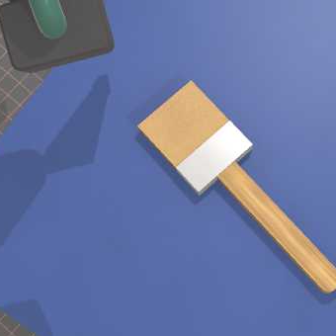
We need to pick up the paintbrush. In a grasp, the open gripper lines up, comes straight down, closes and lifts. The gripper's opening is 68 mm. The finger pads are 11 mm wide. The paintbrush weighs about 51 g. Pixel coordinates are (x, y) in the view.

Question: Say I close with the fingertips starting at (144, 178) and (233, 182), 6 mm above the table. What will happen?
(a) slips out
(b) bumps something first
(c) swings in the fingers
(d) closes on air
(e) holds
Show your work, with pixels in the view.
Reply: Way in: a finger hits the paintbrush at (234, 172).
Answer: b
